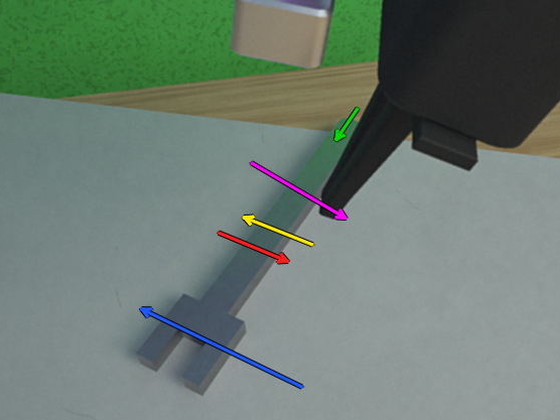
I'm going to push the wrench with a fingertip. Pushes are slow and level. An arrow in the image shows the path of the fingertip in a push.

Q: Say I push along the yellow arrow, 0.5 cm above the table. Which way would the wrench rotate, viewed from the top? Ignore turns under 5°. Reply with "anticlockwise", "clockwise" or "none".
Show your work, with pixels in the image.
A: The push goes from (312, 244) to (244, 217).
In the image, it goes mostly left.
The center of mass is at (268, 240).
The push's line passes above the center of mass.
Pushing left, above the center of mass, turns it counterclockwise.
Answer: anticlockwise
